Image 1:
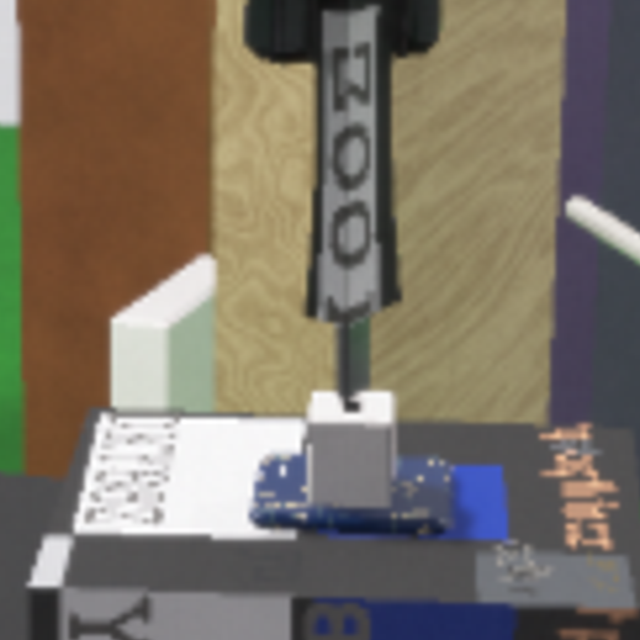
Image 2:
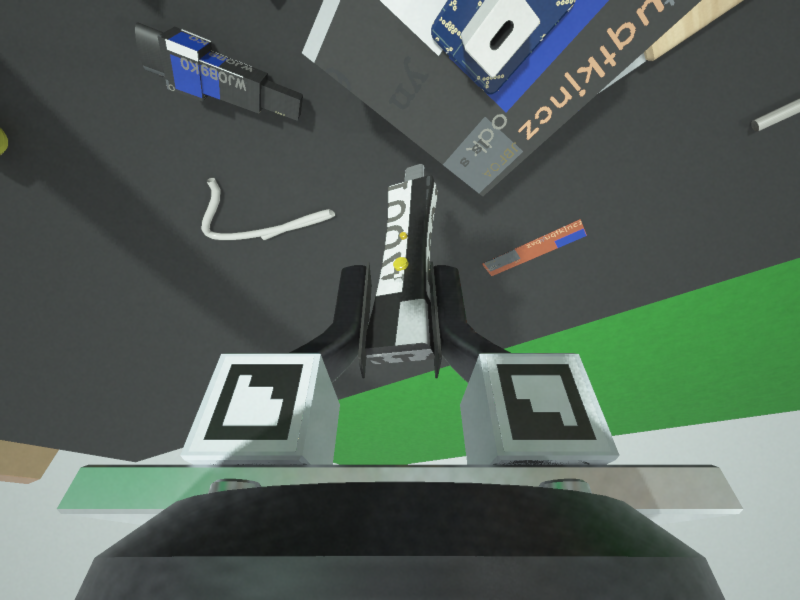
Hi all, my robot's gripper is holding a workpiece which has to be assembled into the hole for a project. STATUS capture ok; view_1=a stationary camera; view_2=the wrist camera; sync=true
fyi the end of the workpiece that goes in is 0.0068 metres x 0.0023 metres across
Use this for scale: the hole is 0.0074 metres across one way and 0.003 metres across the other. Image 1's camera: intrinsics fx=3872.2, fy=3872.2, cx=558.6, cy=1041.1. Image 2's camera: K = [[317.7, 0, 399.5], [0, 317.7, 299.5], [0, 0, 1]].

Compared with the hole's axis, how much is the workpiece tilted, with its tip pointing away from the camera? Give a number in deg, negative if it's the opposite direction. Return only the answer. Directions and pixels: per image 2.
-1
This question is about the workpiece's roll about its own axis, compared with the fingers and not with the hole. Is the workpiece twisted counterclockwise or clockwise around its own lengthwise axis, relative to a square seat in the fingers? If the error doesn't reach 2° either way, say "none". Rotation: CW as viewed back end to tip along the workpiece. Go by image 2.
counterclockwise
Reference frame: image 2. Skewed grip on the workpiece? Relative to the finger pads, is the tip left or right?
right
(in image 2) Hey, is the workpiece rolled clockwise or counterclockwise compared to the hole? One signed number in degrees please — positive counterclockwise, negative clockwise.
-32
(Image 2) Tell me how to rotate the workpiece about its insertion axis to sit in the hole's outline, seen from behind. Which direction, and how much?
Counterclockwise, 32 degrees
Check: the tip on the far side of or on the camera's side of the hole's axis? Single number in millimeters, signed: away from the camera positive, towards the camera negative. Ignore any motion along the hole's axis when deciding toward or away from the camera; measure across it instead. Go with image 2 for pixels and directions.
24.2
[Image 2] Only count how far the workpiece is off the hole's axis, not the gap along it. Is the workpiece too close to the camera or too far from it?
Too far
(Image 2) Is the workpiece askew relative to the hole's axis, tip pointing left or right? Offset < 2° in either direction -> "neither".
right
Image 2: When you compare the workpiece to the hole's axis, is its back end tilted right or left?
left
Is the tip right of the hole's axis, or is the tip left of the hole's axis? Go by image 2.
left
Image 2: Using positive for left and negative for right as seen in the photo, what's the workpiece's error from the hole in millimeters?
+33.9 mm
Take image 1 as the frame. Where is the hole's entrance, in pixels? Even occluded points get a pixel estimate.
(352, 405)
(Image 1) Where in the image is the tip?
(352, 392)
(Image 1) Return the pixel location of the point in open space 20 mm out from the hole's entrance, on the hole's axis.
(355, 281)
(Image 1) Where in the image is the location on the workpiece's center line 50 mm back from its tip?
(353, 53)
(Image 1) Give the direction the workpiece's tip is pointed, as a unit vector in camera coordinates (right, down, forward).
[-0.03, 0.88, 0.48]
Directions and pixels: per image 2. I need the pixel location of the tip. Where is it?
(414, 168)
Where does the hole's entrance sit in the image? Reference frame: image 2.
(501, 35)
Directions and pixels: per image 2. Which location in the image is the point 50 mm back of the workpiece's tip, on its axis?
(405, 277)
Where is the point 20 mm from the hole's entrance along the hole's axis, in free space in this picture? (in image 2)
(514, 57)
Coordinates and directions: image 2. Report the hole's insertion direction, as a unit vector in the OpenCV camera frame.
[0.03, -0.79, 0.62]
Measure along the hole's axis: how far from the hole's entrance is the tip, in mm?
13.8 mm
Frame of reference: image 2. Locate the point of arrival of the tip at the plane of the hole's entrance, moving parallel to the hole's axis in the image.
(414, 149)
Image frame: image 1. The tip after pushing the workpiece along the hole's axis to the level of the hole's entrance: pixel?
(350, 483)
